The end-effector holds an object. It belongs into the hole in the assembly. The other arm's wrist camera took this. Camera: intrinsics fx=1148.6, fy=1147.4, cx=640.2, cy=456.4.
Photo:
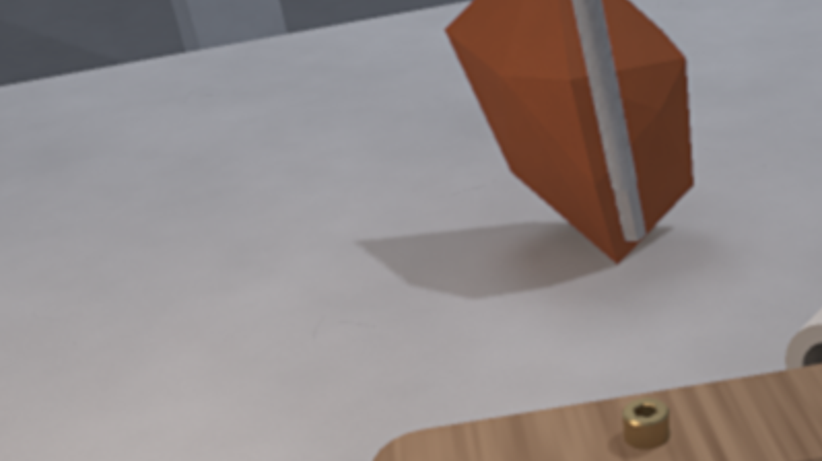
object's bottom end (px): [634, 235]
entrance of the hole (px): [645, 410]
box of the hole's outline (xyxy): [633, 403, 657, 416]
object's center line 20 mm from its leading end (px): [612, 127]
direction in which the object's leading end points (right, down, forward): [0.16, 0.66, 0.73]
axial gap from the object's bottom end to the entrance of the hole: 34.9 mm
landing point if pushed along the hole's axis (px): [645, 412]
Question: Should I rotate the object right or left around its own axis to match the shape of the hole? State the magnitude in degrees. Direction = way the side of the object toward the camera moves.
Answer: Hard to tell from this view: probably between 8° left and 32° right. A closer look or another angle would help.
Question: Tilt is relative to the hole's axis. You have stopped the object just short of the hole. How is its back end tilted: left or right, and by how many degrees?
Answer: Left, 7°
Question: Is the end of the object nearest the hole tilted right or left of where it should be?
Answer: right
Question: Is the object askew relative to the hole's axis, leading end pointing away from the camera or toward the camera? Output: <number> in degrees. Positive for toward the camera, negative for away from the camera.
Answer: -11
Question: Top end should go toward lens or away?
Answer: away
